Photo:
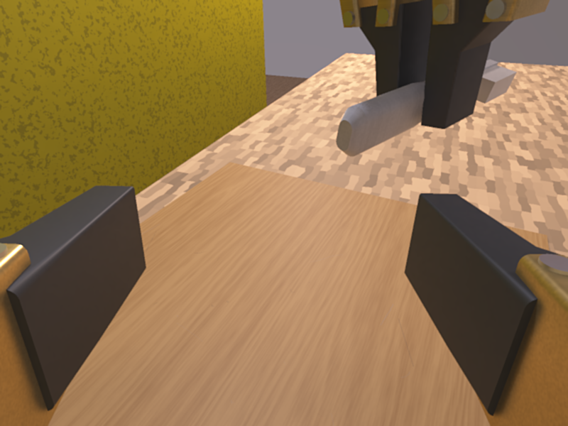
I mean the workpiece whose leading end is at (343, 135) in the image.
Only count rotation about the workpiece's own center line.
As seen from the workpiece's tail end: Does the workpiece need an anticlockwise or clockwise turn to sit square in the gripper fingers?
clockwise
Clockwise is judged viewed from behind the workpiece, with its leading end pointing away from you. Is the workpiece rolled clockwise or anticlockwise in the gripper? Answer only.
anticlockwise
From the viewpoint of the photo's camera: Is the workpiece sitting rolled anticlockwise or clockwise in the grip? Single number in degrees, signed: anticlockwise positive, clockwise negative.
-16
